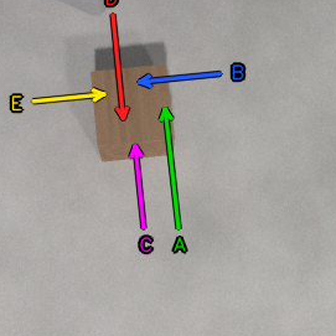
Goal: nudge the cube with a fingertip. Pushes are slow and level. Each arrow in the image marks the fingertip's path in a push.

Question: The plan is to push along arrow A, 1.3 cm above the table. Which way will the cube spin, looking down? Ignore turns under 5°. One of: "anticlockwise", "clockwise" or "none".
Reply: anticlockwise
